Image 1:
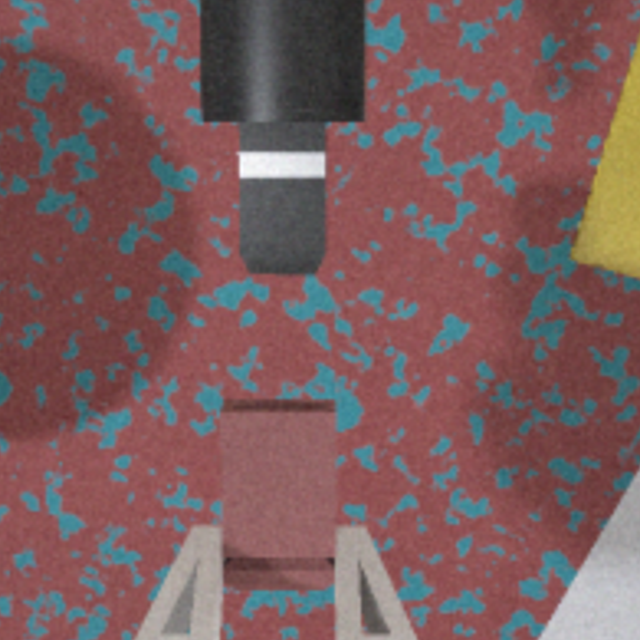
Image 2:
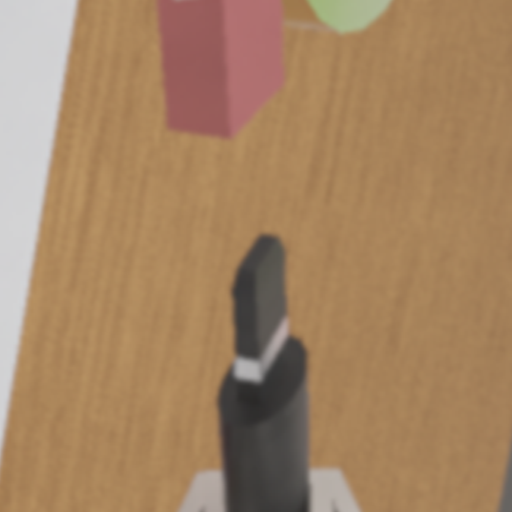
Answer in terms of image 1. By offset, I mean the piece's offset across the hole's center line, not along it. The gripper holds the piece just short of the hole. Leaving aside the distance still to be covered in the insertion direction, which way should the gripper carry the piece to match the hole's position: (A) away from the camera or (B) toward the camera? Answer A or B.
A
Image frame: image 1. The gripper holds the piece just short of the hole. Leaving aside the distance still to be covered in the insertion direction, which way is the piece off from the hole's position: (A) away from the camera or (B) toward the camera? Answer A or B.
B
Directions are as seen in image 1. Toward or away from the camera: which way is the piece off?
Toward the camera
